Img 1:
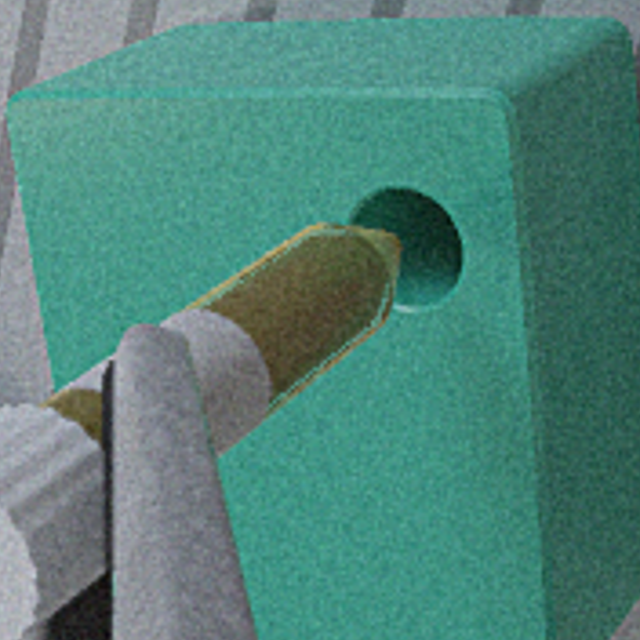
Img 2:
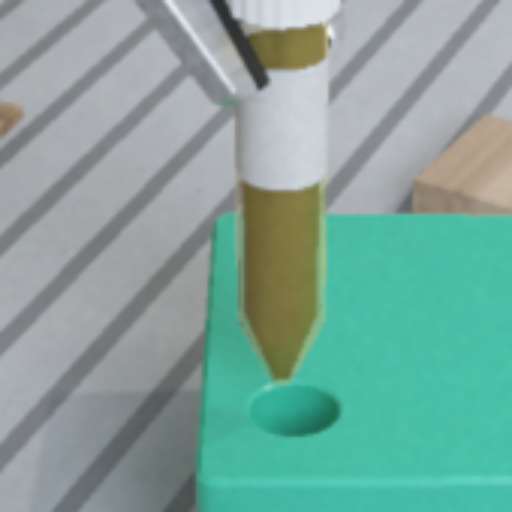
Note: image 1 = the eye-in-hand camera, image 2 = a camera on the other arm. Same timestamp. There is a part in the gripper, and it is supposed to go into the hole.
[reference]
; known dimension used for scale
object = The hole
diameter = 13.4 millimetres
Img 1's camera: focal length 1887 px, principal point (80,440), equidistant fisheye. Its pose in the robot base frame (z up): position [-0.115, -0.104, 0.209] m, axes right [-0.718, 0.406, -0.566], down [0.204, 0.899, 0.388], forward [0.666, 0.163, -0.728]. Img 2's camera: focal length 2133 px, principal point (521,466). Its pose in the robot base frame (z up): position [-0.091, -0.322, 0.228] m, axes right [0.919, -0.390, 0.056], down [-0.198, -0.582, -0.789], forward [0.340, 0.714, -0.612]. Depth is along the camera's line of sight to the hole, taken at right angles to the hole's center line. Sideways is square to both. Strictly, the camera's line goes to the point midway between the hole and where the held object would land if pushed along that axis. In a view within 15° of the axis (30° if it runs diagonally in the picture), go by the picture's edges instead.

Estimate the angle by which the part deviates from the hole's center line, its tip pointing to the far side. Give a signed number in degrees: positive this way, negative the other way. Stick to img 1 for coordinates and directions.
-1

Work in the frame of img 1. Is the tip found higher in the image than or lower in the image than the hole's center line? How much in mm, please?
1.3 mm higher

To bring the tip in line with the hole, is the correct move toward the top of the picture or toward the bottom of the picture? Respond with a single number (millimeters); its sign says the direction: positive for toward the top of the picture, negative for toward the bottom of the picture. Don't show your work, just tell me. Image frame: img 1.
-1.3

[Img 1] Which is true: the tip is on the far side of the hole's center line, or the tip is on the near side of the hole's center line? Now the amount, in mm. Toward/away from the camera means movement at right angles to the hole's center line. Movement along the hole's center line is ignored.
3.1 mm to the near side

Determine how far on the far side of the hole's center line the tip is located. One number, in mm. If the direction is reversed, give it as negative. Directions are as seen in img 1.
-3.1

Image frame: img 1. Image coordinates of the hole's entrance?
(404,249)

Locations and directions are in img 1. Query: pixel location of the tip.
(387,246)

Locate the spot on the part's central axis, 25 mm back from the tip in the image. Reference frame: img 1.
(266,333)

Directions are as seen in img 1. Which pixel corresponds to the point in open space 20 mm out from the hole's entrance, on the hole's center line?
(317,312)

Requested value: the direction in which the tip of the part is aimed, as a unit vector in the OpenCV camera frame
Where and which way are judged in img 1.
[0.57, -0.40, 0.71]

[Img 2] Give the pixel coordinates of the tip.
(281,379)

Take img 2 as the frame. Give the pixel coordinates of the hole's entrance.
(294,408)

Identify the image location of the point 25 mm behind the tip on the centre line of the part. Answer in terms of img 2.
(281,232)

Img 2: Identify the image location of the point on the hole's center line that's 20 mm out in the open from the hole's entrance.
(292,296)

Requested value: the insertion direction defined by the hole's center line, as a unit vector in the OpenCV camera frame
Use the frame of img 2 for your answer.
[-0.06, 0.79, 0.61]

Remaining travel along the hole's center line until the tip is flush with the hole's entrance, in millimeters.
7.2 mm

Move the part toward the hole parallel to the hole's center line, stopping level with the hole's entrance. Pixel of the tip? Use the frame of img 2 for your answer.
(281,419)

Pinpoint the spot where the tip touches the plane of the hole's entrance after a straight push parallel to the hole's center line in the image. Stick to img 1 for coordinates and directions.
(417,225)
